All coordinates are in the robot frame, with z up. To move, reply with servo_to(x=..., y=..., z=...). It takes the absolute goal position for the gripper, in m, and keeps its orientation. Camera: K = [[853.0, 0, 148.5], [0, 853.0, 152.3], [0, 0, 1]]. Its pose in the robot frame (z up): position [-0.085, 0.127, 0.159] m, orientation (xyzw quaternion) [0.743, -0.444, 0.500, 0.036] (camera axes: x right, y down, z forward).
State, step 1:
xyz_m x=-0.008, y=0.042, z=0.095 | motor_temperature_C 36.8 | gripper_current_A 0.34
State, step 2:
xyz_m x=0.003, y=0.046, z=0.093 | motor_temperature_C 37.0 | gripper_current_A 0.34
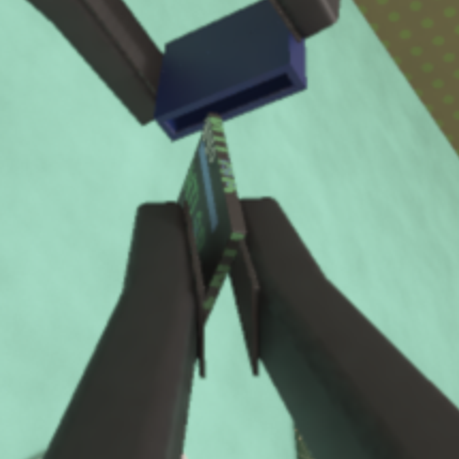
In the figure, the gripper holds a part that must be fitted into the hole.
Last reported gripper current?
0.34 A
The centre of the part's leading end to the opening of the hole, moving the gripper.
servo_to(x=0.017, y=0.046, z=0.099)
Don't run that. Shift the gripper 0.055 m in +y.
servo_to(x=0.003, y=0.101, z=0.093)
